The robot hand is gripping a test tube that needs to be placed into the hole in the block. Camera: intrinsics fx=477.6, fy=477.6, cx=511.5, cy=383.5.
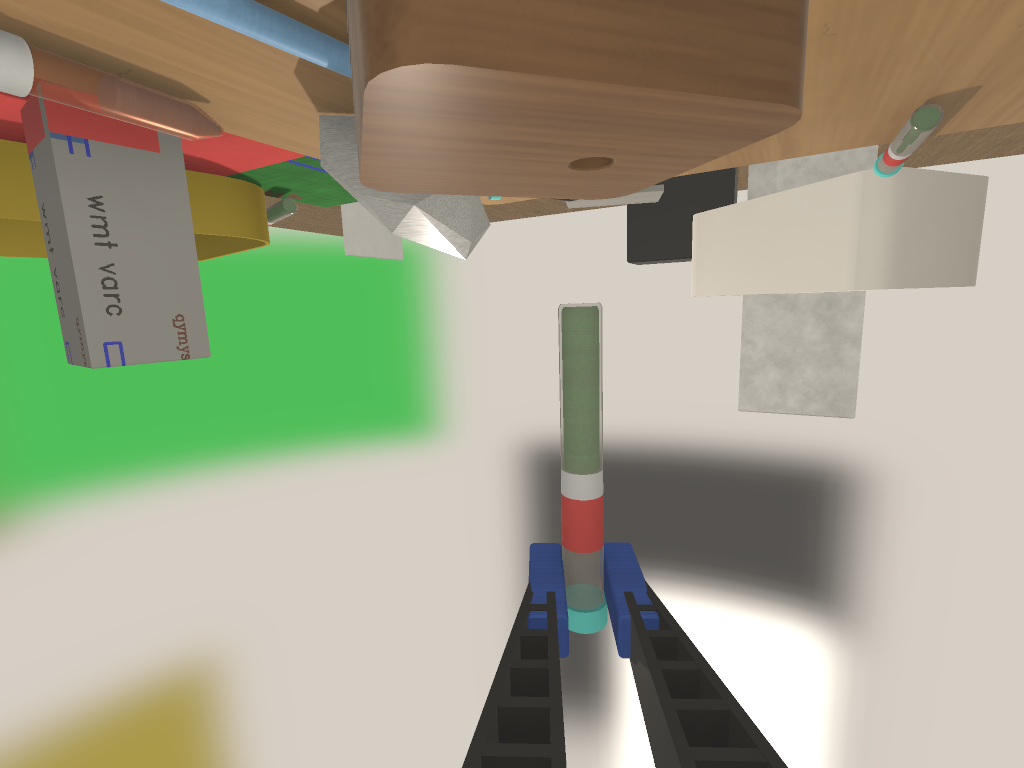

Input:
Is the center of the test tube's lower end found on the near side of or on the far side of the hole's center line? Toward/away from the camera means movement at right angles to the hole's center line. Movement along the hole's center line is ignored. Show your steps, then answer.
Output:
Tip at (580, 303), hole at (591, 164)
Gap along the axis ≈ 34.6 mm
Pushed straight in, it lands at (578, 149)
Its miss has a component of 16.3 px to the near side
Scale that way ≈ 1.23 px/mm
Offset = 16.3 / 1.23 = 13.3 mm
Answer: Near side
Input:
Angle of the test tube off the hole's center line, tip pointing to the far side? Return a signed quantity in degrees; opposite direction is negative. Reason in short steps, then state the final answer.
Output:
Tip at (580, 303)
50 mm back along its center line: (582, 500)
If it were straight, that would be at (582, 500)
The difference has a component of 0.0 px to the near side
At about 1.58 px/mm, that's 0.0 / 1.58 = 0.0 mm
Its back end leans asin(0.0 / 50) = 0° that way
Answer: 0
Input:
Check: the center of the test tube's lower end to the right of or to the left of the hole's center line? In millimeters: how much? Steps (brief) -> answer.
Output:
Tip at (580, 303), hole at (591, 164)
Gap along the axis ≈ 34.6 mm
Pushed straight in, it lands at (578, 149)
Its miss has a component of 13.1 px left
Scale that way ≈ 4.22 px/mm
Offset = 13.1 / 4.22 = 3.1 mm
Answer: Left, 3.1 mm
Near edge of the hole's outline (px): (591, 157)
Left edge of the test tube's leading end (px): (560, 304)
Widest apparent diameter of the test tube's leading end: 40 px
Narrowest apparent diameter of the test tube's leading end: 1 px
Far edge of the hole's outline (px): (591, 170)
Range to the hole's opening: 13.5 cm
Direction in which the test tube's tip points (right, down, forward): [-0.03, -0.99, -0.16]
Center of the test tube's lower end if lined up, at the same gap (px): (592, 302)
